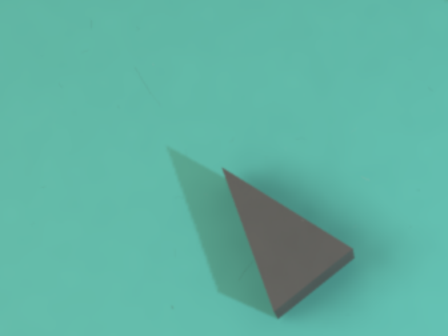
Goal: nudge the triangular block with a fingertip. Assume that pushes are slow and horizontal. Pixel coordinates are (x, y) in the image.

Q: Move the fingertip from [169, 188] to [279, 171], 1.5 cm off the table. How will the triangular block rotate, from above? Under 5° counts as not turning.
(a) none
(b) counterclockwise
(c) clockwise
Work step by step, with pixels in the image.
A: In the image, it goes mostly right.
The center of mass is at [284, 246].
The push's line passes above the center of mass.
Pushing right, above the center of mass, turns it clockwise.
Answer: c
